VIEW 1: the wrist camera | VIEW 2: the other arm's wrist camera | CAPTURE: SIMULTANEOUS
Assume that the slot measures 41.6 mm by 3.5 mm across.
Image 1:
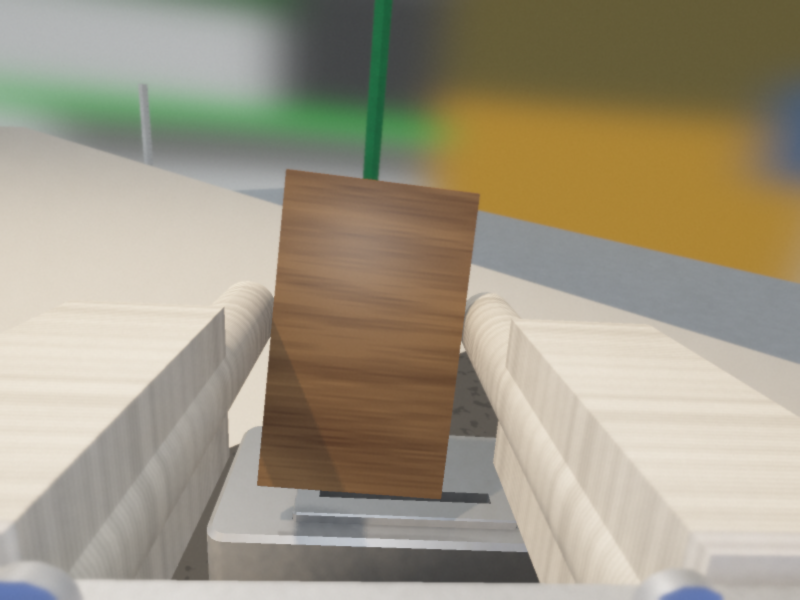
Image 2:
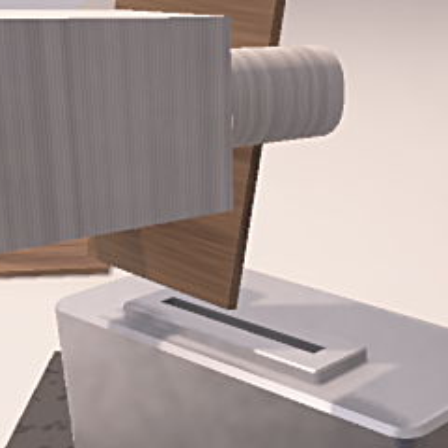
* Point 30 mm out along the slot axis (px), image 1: (419, 387)
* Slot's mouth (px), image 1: (405, 495)
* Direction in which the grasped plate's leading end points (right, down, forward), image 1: [-0.11, 0.99, 0.09]
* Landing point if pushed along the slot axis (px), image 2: (160, 318)

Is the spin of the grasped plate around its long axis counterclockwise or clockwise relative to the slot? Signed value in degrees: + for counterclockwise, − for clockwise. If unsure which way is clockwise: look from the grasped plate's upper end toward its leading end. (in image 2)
0

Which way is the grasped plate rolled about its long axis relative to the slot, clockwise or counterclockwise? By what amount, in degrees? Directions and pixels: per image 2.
0°

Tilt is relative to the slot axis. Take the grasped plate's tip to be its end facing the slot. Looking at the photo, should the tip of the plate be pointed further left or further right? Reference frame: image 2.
It should be pointed further right.

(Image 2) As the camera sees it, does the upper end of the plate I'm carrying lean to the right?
Yes
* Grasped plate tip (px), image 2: (157, 281)

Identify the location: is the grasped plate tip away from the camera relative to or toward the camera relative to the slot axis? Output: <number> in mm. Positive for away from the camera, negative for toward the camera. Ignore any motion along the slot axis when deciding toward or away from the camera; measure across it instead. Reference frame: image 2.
+5.0

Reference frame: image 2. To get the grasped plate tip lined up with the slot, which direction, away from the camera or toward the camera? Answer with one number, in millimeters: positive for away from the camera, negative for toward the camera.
-5.0
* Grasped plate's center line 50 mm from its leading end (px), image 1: (375, 266)
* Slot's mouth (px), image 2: (238, 323)
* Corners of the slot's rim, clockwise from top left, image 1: (320, 486), (488, 493), (491, 503), (319, 496)
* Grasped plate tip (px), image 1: (350, 490)

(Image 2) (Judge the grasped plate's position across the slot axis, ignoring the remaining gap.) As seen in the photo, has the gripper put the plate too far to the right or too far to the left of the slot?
It has put it too far to the left.

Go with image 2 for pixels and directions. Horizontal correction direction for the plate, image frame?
right

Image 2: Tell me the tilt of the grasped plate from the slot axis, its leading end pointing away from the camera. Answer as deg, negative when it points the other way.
-8

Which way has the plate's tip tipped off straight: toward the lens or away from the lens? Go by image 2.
Toward the lens, by 8°.
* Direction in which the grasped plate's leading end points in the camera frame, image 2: [-0.19, 0.93, 0.31]
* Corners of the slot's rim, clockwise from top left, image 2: (159, 301), (173, 296), (326, 348), (313, 353)
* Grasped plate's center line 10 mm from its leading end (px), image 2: (164, 229)
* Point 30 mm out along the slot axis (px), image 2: (230, 166)
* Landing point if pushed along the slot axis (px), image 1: (348, 517)
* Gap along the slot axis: 7.4 mm
